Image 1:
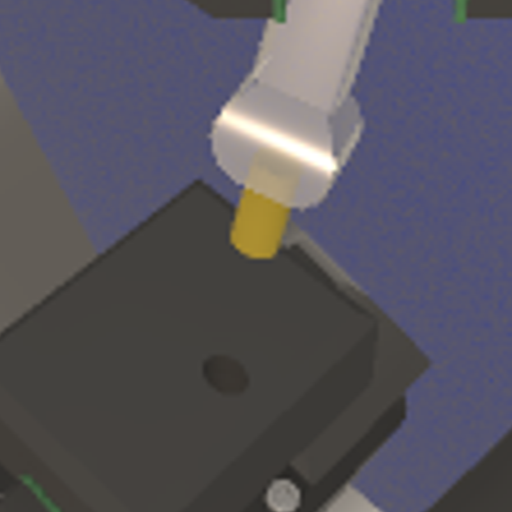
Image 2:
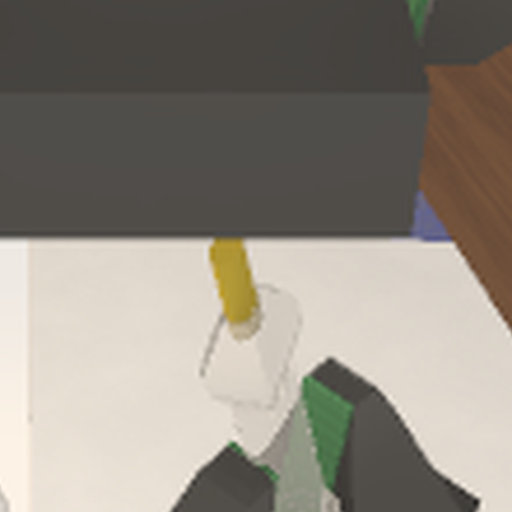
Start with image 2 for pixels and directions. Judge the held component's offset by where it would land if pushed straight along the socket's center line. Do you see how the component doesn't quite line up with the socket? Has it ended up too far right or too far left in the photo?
It's ended up too far right.
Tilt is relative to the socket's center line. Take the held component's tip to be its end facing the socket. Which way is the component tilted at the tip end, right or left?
Left
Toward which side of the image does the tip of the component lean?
Left
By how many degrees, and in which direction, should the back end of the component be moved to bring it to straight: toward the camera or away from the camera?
4°, toward the camera
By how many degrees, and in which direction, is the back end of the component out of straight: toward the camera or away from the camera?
4°, away from the camera
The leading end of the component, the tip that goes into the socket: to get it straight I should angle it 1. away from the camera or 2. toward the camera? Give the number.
1
